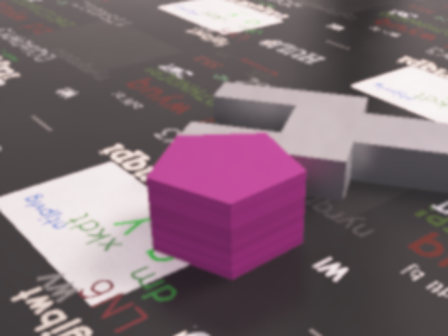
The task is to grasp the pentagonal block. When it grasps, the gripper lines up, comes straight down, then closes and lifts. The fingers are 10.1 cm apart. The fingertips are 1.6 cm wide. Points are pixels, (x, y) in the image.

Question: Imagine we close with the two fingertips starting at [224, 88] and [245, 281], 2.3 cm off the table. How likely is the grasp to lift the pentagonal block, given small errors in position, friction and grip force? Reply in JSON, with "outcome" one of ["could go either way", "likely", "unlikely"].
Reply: {"outcome": "could go either way"}
